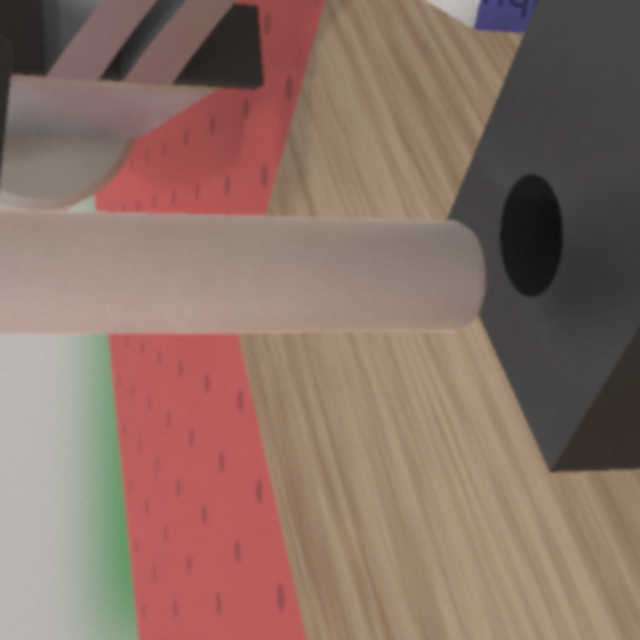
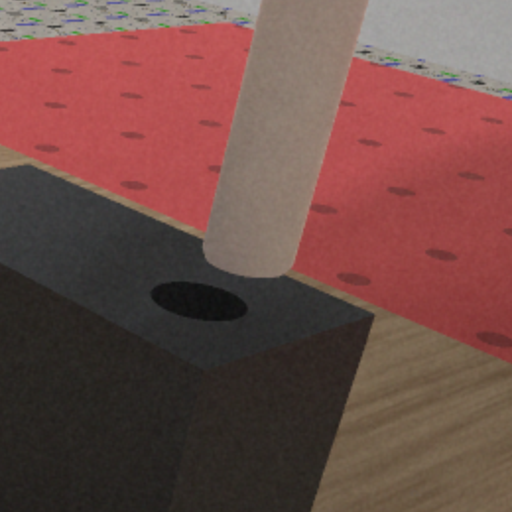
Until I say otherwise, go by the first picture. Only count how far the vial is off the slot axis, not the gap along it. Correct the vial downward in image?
No
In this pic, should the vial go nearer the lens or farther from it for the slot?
Nearer
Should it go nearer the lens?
Yes
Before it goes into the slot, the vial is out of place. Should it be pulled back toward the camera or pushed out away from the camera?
Pulled back
